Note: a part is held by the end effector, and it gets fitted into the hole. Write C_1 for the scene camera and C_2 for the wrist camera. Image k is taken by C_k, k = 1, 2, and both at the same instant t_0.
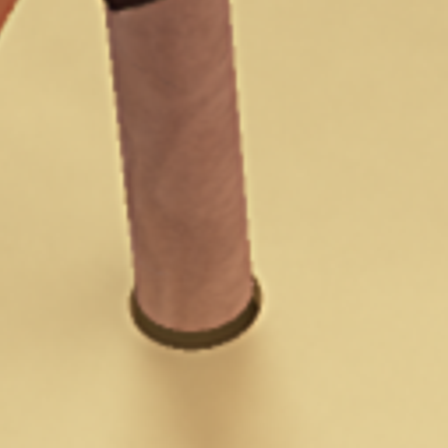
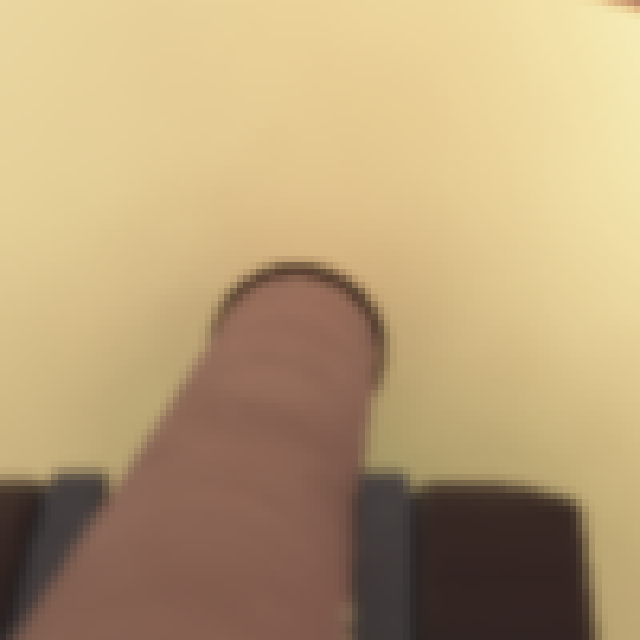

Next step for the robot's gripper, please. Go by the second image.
It's lined up and straight, so guide it straight in.
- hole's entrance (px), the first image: (195, 300)
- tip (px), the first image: (194, 288)
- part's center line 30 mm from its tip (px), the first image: (170, 37)
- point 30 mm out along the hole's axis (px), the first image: (171, 51)
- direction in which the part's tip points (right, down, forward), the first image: [0.06, 0.79, 0.62]
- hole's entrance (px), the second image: (298, 350)
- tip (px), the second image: (296, 354)
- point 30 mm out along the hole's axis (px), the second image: (264, 444)
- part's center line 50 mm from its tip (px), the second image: (225, 556)
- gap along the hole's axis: 1.6 mm
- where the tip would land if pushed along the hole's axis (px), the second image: (298, 350)
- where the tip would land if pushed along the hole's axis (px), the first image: (195, 300)
